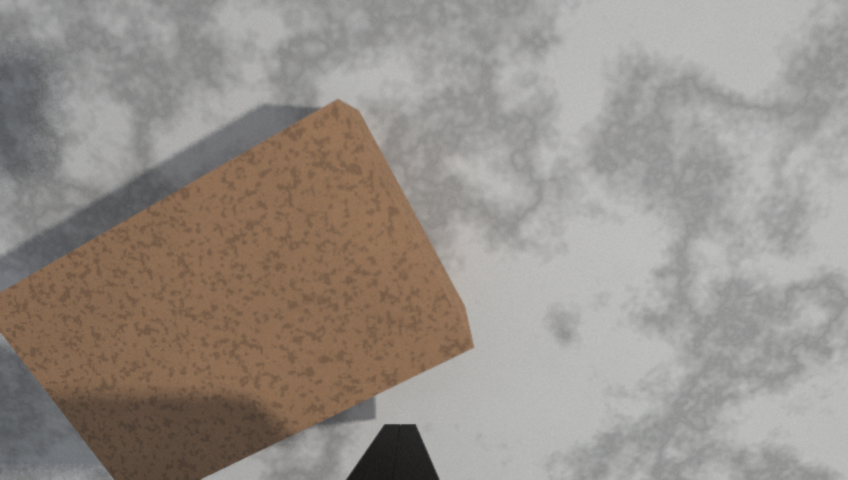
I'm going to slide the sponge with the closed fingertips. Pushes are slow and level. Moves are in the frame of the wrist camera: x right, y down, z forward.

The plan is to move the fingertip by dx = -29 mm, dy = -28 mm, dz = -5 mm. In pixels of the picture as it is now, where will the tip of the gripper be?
[302, 346]

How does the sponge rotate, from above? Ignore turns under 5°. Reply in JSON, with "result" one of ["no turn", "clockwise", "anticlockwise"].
{"result": "no turn"}
